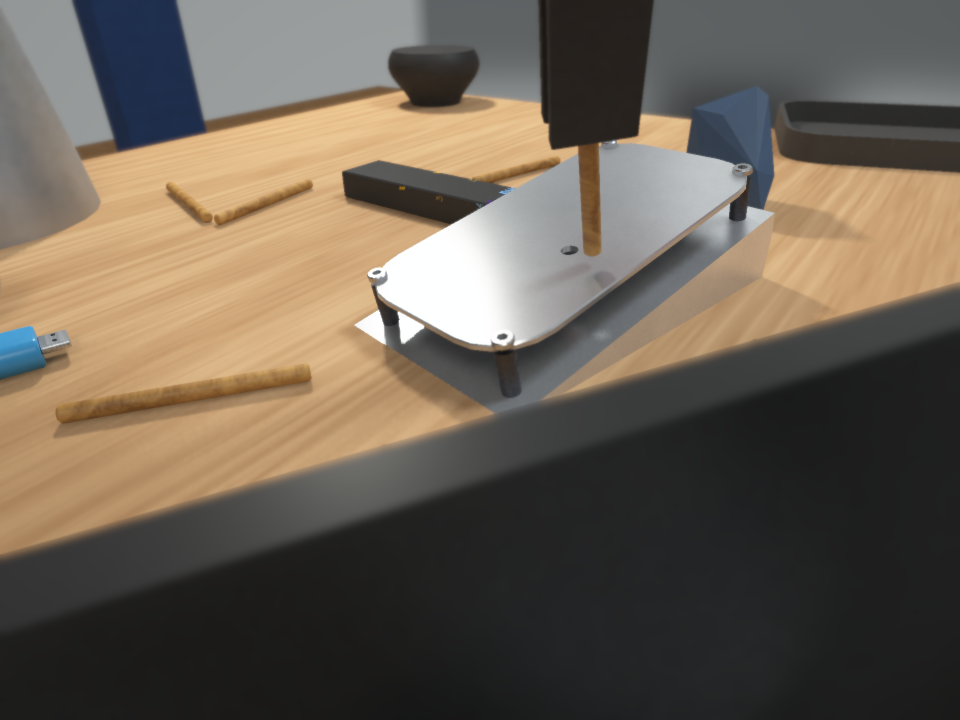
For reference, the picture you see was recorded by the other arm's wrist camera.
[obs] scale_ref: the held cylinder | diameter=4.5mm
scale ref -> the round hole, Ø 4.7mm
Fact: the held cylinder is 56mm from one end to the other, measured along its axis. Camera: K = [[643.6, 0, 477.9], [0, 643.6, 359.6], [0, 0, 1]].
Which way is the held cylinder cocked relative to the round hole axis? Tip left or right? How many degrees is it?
0°

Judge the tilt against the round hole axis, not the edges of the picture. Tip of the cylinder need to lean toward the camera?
Yes

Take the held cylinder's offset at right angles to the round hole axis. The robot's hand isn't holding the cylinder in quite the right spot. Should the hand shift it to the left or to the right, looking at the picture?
It should shift it to the left.

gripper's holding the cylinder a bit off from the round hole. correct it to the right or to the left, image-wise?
to the left

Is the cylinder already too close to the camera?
Yes

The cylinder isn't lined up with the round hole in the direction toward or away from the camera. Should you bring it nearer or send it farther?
Farther
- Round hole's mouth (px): [569, 250]
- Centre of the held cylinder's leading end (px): [592, 252]
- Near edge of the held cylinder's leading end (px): [592, 256]
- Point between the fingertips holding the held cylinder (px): [588, 128]
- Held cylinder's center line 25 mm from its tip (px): [589, 164]
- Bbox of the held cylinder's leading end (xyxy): [585, 248, 599, 256]
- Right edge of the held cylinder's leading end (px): [599, 251]
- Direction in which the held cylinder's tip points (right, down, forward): [0.16, 0.65, 0.75]
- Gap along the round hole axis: 3.5 mm
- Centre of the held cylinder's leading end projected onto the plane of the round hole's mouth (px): [593, 264]
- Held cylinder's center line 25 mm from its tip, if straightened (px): [587, 155]
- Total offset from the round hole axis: 9.9 mm
